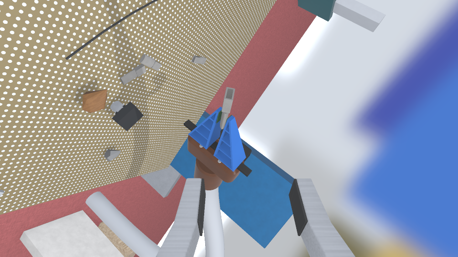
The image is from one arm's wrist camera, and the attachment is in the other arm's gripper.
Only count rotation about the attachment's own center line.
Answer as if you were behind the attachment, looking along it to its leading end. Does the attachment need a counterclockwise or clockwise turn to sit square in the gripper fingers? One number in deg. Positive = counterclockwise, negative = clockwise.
+30
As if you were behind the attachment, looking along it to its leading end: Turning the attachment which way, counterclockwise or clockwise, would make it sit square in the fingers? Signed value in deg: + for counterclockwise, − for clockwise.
+30
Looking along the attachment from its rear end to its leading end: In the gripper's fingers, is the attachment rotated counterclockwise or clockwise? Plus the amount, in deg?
Clockwise, 30°
